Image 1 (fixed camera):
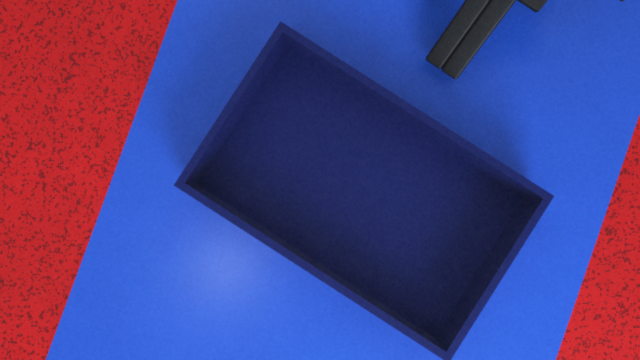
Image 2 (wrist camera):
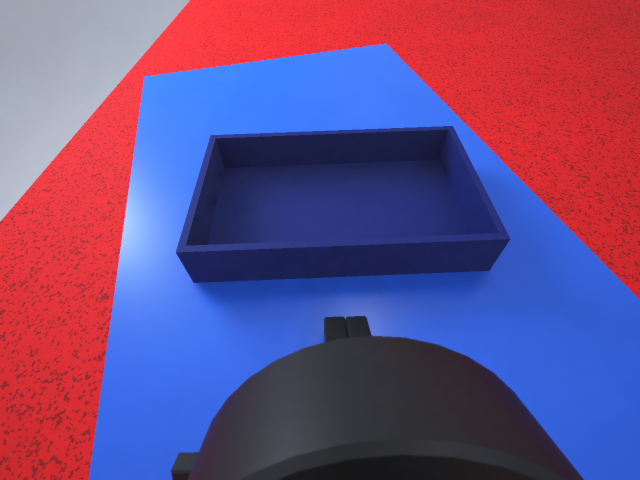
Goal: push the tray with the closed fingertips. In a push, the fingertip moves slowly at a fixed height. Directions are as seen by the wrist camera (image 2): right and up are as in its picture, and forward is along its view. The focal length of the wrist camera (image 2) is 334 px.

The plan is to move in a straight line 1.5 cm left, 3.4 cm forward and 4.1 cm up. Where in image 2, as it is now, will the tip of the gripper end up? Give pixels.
(315, 238)

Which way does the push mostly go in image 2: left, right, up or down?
up

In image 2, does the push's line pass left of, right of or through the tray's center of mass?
Left of it

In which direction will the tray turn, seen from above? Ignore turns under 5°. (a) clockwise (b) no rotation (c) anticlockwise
a

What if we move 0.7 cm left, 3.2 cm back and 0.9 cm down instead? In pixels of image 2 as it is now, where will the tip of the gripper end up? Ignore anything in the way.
(332, 368)

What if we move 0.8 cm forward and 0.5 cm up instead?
(344, 310)

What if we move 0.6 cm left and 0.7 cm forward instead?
(331, 321)
